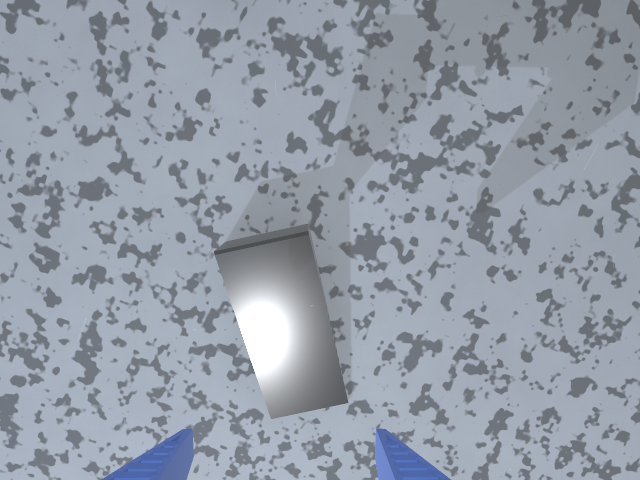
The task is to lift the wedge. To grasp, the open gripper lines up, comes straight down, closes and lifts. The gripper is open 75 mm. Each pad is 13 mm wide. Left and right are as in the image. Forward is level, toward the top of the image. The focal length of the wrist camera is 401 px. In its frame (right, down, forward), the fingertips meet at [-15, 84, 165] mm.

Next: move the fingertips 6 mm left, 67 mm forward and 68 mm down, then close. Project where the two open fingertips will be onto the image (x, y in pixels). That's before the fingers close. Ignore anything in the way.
[211, 251] and [347, 252]

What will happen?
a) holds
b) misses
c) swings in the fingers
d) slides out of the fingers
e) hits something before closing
a

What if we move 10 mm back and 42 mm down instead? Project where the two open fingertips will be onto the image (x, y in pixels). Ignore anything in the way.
[218, 406] and [362, 406]

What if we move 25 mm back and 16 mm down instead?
[206, 468] and [368, 468]
